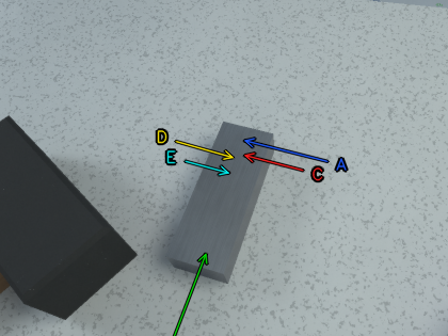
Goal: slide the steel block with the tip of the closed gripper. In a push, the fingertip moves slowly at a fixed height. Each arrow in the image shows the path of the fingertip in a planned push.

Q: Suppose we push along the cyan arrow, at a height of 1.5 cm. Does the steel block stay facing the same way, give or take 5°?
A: No
